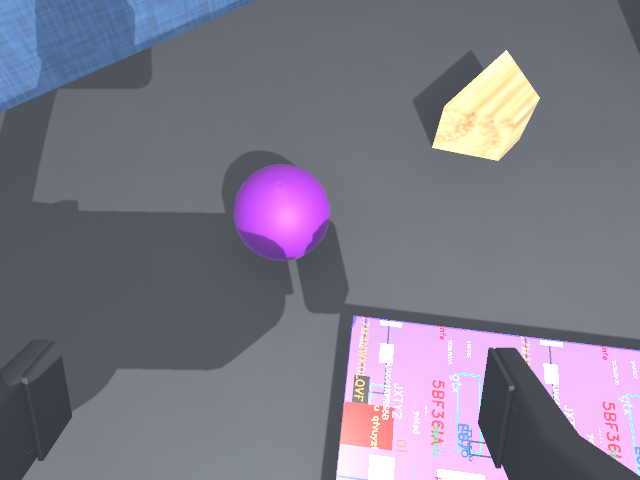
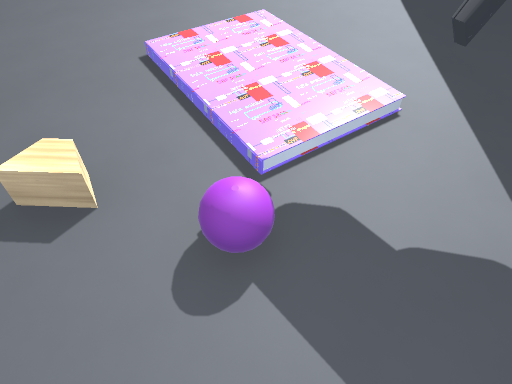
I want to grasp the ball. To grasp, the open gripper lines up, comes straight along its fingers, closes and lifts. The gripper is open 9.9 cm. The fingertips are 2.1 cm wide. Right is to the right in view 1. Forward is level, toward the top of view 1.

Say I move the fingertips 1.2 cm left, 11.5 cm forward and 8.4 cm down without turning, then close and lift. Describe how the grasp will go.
It's held firmly, and lifts cleanly.

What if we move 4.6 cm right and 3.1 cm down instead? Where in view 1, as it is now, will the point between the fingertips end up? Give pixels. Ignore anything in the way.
[441, 411]

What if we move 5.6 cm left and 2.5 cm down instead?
[77, 406]

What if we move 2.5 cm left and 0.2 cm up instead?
[167, 380]

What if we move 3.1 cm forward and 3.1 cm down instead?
[284, 311]

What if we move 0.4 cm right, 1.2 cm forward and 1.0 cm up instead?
[289, 318]

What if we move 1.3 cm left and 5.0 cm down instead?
[244, 424]

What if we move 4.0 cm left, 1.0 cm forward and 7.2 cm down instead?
[178, 407]

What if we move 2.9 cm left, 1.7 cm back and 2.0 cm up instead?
[111, 442]
